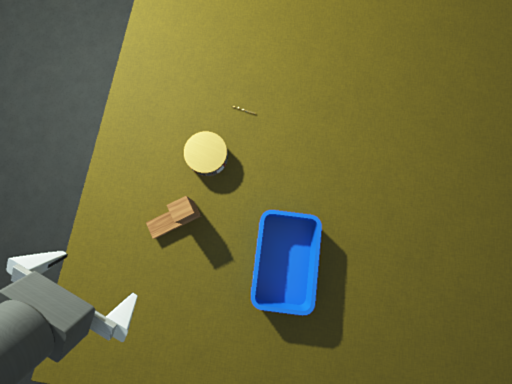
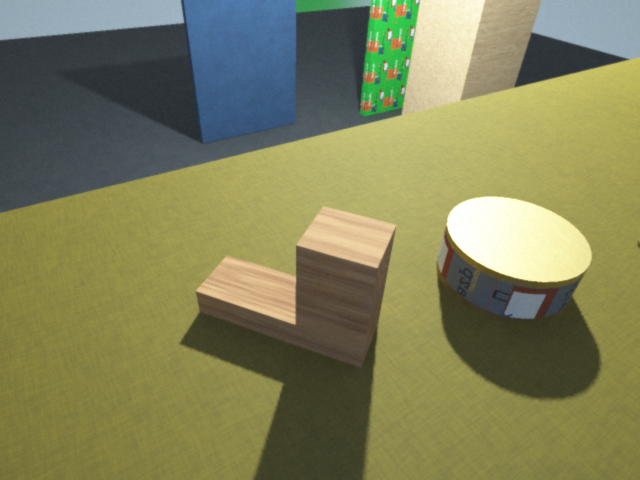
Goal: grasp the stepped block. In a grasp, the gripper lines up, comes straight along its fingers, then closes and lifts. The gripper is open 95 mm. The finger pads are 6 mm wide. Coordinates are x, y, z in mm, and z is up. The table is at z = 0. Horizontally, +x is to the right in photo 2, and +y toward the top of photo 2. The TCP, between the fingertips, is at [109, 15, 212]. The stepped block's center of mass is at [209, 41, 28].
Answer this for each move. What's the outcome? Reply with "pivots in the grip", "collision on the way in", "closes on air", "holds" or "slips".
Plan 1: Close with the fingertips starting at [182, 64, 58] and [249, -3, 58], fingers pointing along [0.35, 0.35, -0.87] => holds
